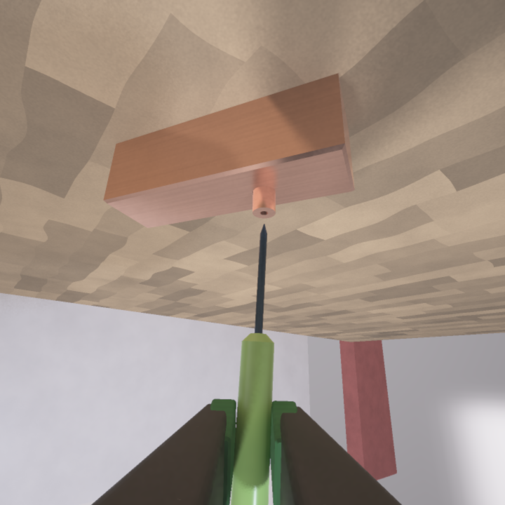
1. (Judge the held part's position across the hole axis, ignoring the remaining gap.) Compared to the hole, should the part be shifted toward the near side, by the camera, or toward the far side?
Toward the far side, 2.0 mm.
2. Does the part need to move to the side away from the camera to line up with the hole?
Yes
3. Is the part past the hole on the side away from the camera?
No
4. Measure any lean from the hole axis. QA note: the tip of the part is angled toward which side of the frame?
Right
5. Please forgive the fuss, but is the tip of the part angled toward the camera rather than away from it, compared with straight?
Yes
